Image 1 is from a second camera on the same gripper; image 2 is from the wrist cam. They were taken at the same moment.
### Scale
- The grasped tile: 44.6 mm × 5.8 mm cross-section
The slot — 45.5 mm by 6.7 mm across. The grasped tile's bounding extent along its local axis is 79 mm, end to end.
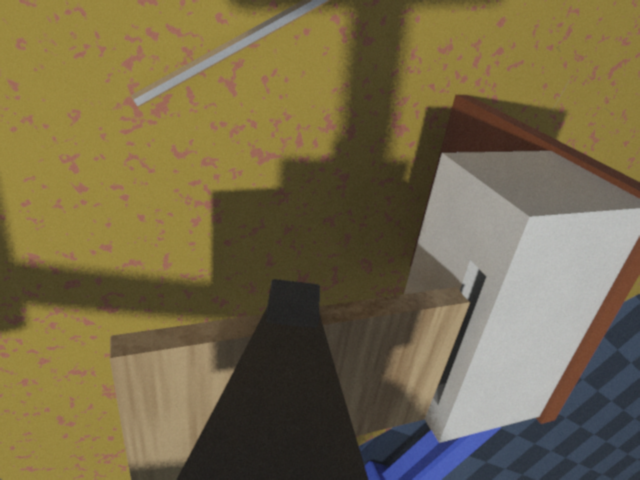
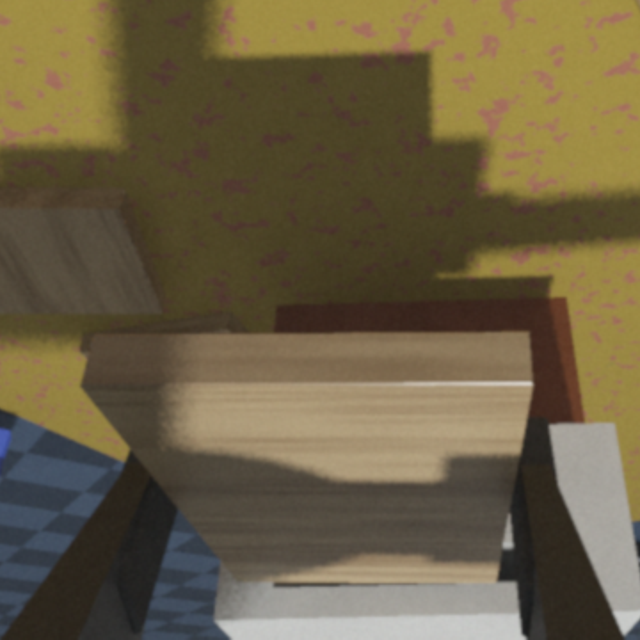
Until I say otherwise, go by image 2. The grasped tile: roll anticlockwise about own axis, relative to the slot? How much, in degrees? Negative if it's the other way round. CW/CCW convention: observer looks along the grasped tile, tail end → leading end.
-2
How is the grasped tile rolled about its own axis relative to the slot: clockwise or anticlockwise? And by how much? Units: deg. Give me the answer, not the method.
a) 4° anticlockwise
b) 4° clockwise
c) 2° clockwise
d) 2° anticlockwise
c
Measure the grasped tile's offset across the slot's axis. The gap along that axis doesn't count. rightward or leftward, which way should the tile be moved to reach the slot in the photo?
rightward
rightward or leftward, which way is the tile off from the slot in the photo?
leftward
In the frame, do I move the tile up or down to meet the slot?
up
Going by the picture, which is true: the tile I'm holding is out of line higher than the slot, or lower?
lower
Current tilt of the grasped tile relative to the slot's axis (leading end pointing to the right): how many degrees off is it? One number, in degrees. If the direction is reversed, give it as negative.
0
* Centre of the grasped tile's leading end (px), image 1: (439, 358)
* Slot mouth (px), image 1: (453, 338)
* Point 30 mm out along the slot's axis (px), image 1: (348, 356)
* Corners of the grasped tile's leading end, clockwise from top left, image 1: (457, 286), (470, 302), (425, 419), (415, 402)
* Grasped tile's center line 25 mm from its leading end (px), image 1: (354, 375)
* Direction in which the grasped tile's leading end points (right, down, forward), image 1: [0.94, -0.08, 0.34]
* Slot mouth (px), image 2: (402, 564)
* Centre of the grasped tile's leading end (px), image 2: (366, 565)
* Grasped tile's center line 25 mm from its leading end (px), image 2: (354, 521)
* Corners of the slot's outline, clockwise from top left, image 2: (276, 547), (528, 541), (532, 581), (273, 587)
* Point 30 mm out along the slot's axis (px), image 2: (395, 511)
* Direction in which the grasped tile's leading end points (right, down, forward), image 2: [0.04, 0.60, 0.80]
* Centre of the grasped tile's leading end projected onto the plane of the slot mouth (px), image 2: (367, 569)
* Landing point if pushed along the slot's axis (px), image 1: (448, 356)
